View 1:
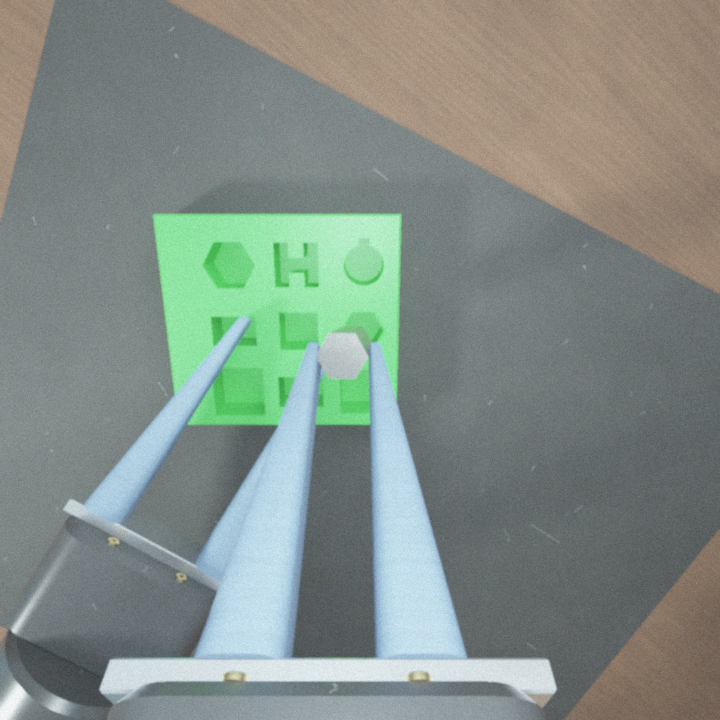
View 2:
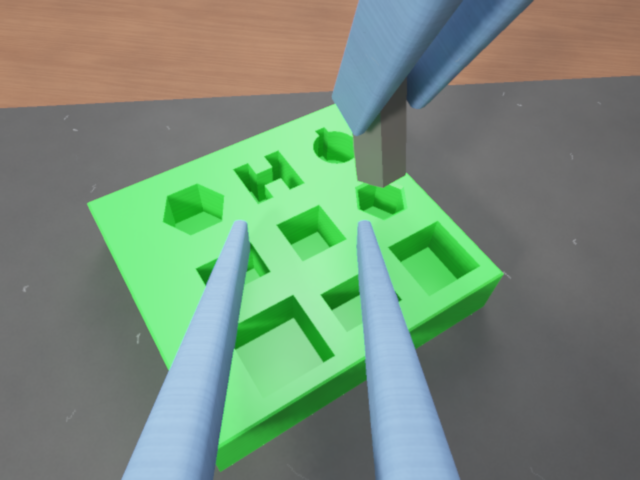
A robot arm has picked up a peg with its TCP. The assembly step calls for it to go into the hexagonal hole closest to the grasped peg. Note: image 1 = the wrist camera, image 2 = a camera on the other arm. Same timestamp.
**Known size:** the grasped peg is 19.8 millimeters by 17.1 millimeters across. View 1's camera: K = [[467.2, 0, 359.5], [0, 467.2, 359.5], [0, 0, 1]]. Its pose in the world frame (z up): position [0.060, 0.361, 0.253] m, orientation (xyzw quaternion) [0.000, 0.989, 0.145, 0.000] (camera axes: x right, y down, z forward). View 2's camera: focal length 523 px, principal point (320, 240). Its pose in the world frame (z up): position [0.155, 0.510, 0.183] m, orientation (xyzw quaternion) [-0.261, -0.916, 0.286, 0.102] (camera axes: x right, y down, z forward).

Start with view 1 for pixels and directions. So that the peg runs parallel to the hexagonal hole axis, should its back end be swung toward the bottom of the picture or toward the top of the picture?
Down

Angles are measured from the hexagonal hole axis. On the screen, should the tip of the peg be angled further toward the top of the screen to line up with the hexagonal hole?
Yes

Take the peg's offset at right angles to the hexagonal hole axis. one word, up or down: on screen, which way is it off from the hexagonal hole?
down

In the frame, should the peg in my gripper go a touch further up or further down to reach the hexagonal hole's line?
up

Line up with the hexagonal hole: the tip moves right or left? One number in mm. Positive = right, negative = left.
5

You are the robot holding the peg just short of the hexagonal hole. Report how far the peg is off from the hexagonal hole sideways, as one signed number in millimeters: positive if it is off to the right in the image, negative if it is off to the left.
-5 mm
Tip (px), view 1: (352, 345)
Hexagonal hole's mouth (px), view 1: (363, 331)
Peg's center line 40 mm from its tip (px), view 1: (342, 355)
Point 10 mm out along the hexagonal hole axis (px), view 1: (363, 336)
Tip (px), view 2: (379, 168)
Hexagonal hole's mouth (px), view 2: (381, 197)
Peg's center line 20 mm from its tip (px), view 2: (377, 123)
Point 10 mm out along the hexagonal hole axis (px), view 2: (384, 180)
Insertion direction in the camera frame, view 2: [-0.04, 0.58, 0.82]
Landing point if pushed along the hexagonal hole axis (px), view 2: (372, 205)
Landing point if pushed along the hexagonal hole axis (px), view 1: (353, 334)
